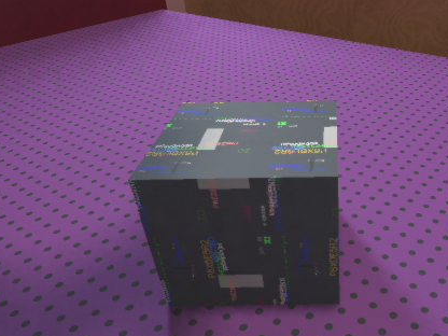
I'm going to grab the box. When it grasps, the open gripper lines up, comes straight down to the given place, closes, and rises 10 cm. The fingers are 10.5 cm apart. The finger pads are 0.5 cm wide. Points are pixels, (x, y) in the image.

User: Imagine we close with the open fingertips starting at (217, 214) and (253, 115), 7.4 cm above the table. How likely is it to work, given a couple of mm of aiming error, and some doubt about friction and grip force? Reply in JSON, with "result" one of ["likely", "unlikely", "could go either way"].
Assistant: {"result": "likely"}
